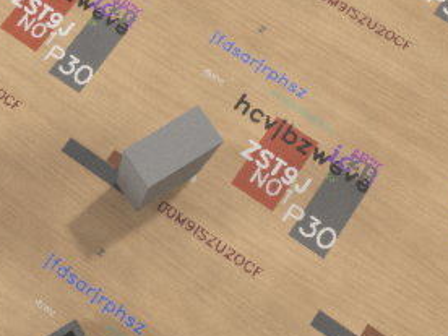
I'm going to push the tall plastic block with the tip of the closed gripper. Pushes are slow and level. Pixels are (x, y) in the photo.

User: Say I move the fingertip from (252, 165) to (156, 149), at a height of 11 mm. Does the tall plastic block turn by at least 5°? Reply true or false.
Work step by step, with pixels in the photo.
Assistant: In the photo, it goes mostly left.
The center of mass is at (164, 163). Projected to the push's height, it's at (158, 173).
The push's line passes above the center of mass.
Pushing left, above the center of mass, turns it counterclockwise.
Answer: true
